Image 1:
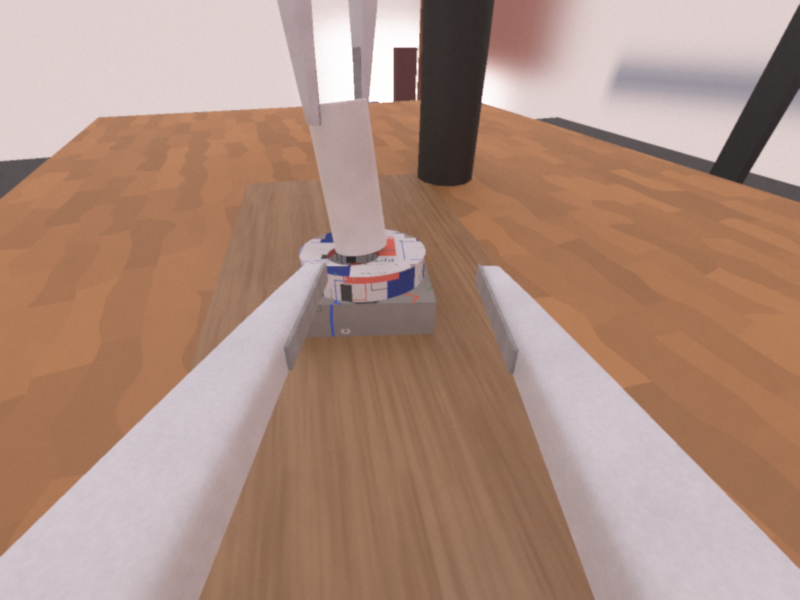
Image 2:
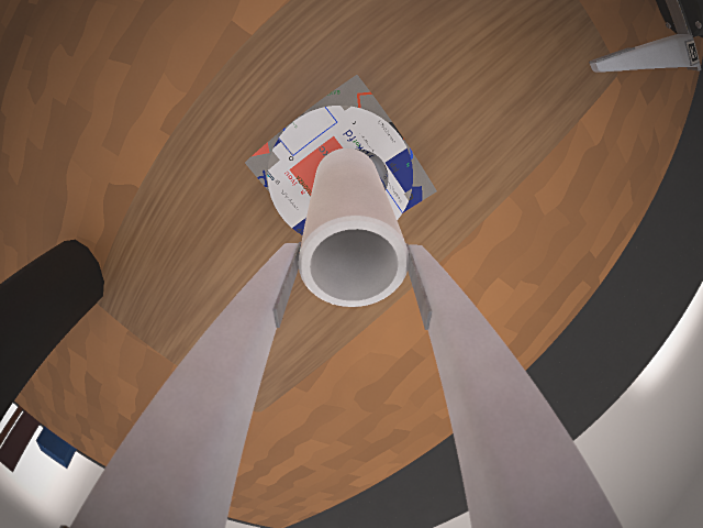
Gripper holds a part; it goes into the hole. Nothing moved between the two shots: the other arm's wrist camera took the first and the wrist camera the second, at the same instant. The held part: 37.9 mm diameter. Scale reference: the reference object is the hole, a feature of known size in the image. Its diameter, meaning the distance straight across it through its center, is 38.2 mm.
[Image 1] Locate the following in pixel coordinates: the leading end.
(361, 245)
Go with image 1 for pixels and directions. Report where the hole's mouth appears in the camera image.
(353, 254)
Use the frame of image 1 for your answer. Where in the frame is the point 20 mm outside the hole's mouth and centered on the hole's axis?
(352, 227)
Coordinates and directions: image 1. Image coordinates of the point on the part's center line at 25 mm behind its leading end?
(355, 212)
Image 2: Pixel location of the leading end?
(346, 178)
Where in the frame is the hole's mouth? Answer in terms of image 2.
(358, 178)
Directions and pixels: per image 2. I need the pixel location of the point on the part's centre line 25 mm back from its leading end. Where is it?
(347, 192)
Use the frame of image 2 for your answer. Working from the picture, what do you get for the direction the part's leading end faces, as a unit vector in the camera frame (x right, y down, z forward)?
[-0.04, -0.59, 0.81]
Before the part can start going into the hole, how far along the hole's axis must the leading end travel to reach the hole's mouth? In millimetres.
4.7 mm
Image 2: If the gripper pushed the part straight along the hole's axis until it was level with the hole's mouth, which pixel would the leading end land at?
(346, 176)
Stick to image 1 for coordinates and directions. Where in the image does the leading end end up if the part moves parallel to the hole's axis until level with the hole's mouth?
(361, 251)
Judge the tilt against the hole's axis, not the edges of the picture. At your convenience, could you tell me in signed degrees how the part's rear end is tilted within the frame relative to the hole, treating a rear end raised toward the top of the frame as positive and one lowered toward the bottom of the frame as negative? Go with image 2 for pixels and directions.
-6°
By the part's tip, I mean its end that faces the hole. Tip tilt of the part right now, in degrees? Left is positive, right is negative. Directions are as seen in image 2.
+3°
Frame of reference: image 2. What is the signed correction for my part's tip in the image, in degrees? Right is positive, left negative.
3°
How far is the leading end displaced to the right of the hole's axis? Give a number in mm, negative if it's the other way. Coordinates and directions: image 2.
-7.3
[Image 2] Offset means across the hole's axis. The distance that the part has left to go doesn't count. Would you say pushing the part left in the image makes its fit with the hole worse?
Yes
